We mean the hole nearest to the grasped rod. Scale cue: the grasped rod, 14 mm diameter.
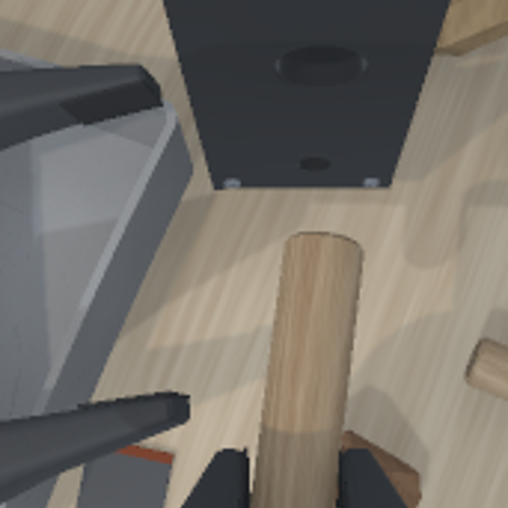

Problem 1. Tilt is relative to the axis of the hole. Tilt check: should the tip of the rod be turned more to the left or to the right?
left
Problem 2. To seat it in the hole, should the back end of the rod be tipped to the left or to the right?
right
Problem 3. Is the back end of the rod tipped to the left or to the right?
left
